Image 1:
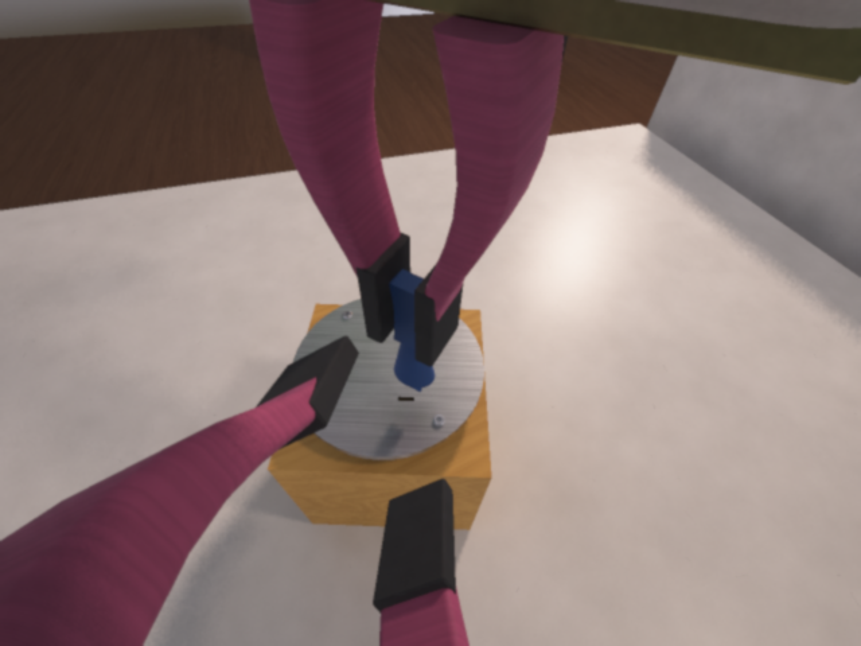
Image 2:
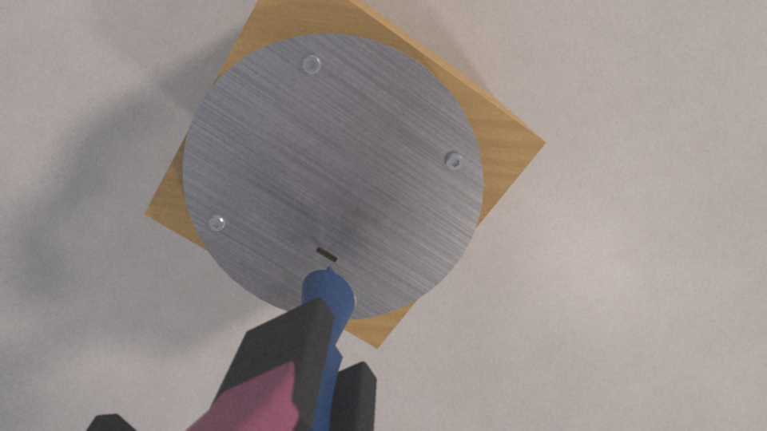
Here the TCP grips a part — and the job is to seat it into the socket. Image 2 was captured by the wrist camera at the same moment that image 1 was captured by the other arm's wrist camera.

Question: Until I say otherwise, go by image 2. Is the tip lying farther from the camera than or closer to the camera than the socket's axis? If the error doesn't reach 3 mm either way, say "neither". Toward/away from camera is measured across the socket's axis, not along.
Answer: neither
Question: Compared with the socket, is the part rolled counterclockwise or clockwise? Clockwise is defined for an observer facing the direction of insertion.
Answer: Clockwise
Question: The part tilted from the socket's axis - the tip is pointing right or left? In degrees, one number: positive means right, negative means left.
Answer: 0
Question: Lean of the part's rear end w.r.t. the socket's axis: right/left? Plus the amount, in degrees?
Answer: 0°
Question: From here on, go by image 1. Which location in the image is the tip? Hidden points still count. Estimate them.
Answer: (414, 388)
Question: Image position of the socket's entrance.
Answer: (406, 398)
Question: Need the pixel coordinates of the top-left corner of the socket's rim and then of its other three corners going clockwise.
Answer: (397, 396), (414, 397), (414, 401), (397, 400)
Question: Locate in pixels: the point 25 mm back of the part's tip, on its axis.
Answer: (414, 354)
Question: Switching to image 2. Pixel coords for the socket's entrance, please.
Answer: (326, 254)
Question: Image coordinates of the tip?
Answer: (333, 274)
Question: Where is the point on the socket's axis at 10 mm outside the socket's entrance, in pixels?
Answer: (322, 269)
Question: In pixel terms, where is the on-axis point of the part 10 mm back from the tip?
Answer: (329, 291)
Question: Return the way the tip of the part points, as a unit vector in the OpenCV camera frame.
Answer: [0.03, -0.37, 0.93]
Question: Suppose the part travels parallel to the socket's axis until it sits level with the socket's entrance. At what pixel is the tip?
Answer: (337, 260)
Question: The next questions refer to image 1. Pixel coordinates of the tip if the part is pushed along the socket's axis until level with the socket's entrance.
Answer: (414, 399)
